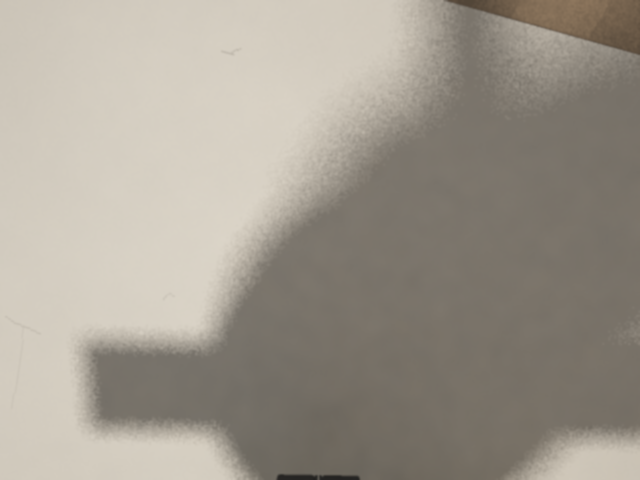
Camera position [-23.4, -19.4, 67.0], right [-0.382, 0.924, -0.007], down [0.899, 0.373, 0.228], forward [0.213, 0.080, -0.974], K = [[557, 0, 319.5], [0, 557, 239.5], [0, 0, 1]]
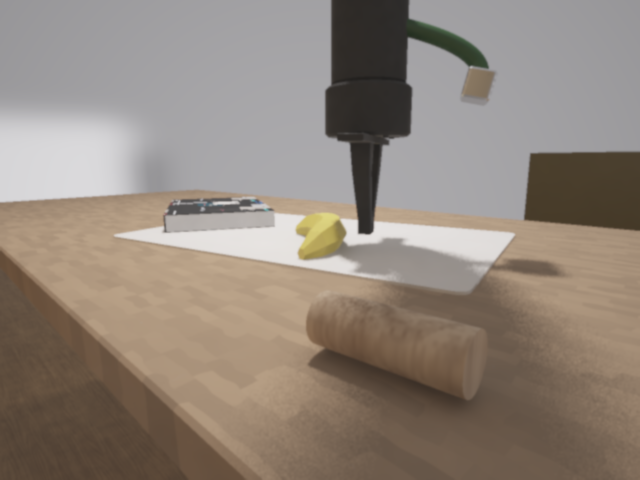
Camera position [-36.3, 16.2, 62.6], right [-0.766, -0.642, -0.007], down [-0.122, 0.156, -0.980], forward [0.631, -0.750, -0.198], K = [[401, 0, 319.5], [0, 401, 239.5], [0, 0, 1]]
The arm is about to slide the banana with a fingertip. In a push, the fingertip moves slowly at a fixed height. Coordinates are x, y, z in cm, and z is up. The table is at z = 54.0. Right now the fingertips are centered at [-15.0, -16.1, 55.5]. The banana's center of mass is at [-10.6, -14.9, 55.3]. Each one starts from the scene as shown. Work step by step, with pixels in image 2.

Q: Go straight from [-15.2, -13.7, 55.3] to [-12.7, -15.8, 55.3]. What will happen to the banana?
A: Center of mass: [323, 231]
Path: [353, 239] to [345, 232]
Looking along the push, its line passes 2.1 cm right of the center of mass.
The fingertip meets that side 64° from head-on, so it slides along it, and the force ends up near the center of mass.
Answer: It slides along with almost no turn.

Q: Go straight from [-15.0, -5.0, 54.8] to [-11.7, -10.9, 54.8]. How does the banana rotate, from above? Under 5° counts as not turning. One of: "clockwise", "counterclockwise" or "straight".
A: Center of mass: [323, 231]
Path: [285, 261] to [305, 243]
Looking along the push, its line passes 1.0 cm left of the center of mass.
The fingertip meets that side 39° from head-on, so it slides along it, and the force ends up near the center of mass.
Answer: straight

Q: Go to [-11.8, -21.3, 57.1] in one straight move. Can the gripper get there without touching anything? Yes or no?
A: Path of the gripper's tip: [366, 232] to [368, 209]
Height above the table: 1.5 cm to 3.1 cm
Nothing is in the way.
Answer: Yes
